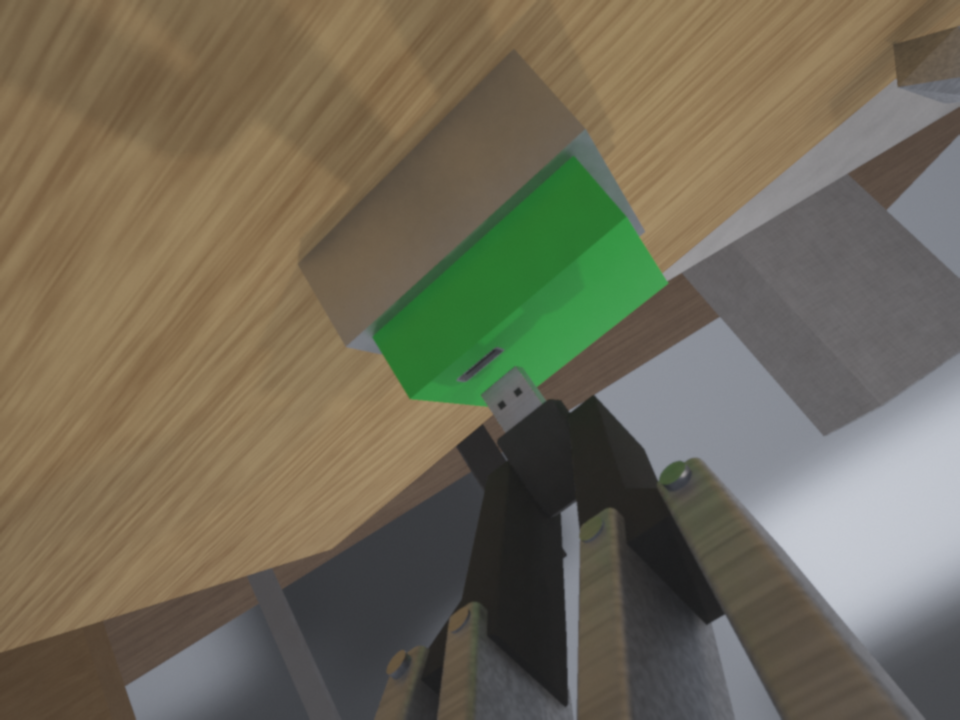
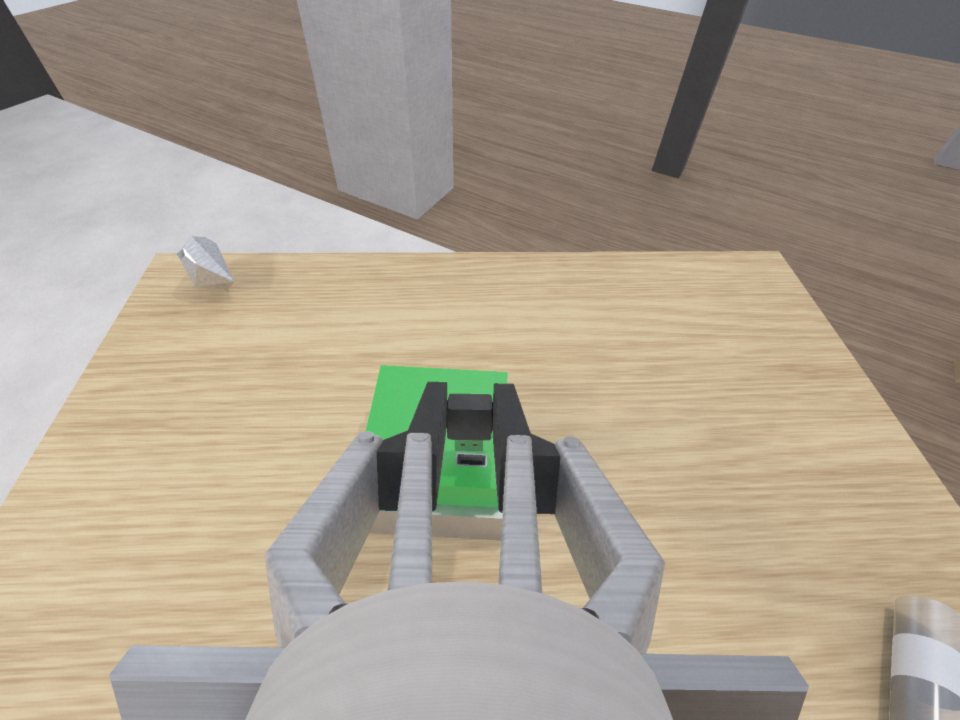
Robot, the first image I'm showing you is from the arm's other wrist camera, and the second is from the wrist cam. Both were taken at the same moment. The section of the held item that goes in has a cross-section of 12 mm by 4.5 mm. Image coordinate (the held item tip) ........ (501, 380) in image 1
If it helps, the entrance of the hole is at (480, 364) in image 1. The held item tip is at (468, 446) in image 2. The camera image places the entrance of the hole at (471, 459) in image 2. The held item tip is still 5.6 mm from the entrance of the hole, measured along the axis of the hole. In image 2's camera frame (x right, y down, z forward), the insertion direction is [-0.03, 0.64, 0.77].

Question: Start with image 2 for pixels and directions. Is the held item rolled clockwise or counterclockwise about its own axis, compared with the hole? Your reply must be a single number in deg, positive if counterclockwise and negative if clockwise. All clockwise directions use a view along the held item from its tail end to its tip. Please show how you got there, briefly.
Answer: Across its tip, its midline runs from (454, 446) to (482, 447)
Matched to the hole, that would run from (455, 446) to (482, 447)
So it's rolled about 2° counterclockwise
Answer: 2
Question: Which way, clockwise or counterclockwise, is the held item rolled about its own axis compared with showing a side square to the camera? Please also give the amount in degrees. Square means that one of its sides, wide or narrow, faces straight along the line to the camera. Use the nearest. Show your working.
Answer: Across its tip, its midline runs from (454, 446) to (482, 447)
Square to the camera, that would run from (454, 446) to (482, 447)
So it's rolled about 0°
Answer: 0°
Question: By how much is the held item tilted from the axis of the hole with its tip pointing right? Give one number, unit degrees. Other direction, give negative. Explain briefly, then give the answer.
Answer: Tip at (468, 446)
30 mm back along its center line: (470, 407)
If it were straight, that would be at (470, 407)
The difference has a component of 0.0 px right
At about 2.63 px/mm, that's 0.0 / 2.63 = 0.0 mm
Its tail end leans asin(0.0 / 30) = 0° that way
Answer: 0
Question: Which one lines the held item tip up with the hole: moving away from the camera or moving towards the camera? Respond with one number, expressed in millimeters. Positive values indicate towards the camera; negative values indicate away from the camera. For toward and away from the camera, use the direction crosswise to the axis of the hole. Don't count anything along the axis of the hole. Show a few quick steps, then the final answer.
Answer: Image 2: tip at (468, 446), hole at (471, 459)
Image 1: tip at (501, 380), hole at (480, 364)
Let g be the gap along the axis, d the offset away from image 2's camera, and s the offset to the right in image 2
s ≈ -1.2 mm
In image 2 it looks 5.4 mm out along the axis: 0.47 g + 0.88 d + 0.01 s = 5.4
In image 1 it looks 6.1 mm out along the axis: 0.94 g + 0.31 d + 0.11 s = 6.1
Solving: g = 5.6 mm, d = 3.2 mm
Answer: 3.2
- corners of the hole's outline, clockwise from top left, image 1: (457, 379), (495, 348), (502, 350), (466, 380)
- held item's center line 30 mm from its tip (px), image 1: (570, 482)
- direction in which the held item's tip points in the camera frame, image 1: [-0.53, -0.78, 0.34]
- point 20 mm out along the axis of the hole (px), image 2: (472, 436)
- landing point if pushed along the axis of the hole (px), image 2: (468, 453)
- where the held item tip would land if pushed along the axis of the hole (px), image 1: (489, 363)
